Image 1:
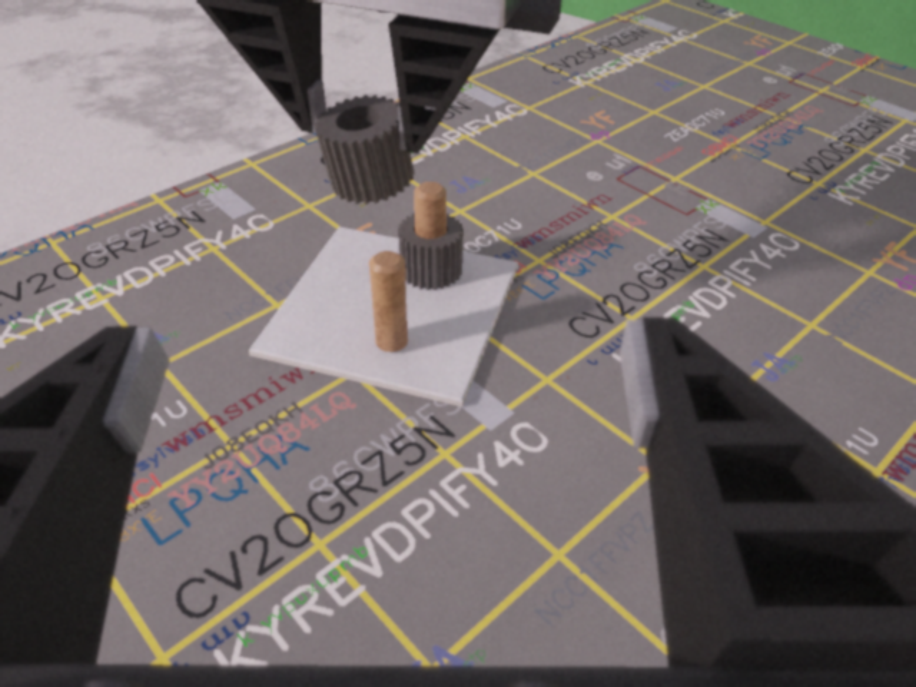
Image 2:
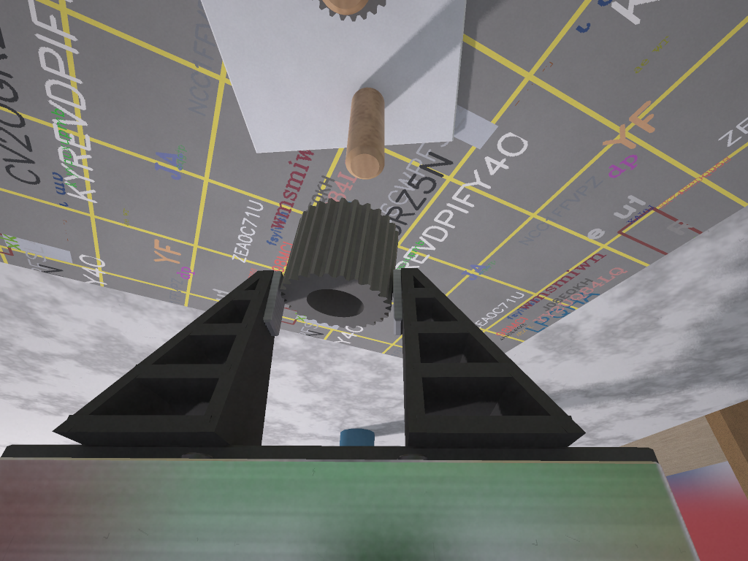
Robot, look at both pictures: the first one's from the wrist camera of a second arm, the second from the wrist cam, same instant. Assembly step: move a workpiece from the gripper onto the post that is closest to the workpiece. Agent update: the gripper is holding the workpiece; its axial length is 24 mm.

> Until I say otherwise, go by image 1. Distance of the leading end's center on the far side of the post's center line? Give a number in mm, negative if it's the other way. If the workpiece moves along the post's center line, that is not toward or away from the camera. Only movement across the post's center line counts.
2.2

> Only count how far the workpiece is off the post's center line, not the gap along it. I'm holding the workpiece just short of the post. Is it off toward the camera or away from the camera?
It's off away from the camera.

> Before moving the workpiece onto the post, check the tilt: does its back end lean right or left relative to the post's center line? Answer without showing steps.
left

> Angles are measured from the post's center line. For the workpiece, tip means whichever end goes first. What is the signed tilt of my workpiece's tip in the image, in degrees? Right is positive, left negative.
8°

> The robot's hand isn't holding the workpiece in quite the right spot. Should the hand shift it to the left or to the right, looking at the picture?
It should shift it to the right.

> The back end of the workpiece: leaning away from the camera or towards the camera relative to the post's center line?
towards

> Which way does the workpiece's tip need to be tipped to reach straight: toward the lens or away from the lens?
Toward the lens, by 3°.
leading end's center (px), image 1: (373, 178)
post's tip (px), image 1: (386, 258)
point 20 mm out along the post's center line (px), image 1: (383, 213)
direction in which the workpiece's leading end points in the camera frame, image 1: [0.12, 0.67, 0.73]
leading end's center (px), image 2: (349, 233)
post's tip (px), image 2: (364, 166)
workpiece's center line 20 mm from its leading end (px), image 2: (337, 292)
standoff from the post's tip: 33.0 mm
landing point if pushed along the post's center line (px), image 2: (354, 164)
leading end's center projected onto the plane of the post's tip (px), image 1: (378, 255)
